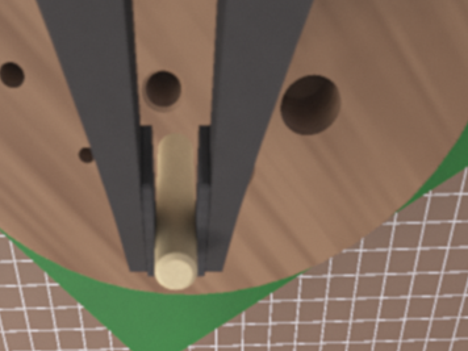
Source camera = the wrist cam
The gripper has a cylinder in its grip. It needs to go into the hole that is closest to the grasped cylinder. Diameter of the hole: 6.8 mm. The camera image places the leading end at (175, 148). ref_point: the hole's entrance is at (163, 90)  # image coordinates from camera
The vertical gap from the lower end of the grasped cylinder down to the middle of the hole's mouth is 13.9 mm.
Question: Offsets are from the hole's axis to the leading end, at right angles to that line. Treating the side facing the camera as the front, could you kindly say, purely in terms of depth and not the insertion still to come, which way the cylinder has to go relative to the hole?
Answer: Toward the front
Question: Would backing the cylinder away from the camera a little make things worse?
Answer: Yes
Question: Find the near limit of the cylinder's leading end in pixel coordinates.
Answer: (175, 135)
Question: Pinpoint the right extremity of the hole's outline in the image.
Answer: (181, 91)
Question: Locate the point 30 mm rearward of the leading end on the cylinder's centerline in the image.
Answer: (175, 238)
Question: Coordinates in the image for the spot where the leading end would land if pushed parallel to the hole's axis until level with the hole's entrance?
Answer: (175, 114)
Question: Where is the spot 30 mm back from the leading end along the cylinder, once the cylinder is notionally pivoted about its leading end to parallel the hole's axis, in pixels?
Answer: (175, 238)
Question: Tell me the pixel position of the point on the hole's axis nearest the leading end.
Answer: (162, 123)
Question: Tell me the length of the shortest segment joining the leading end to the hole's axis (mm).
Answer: 5.0 mm
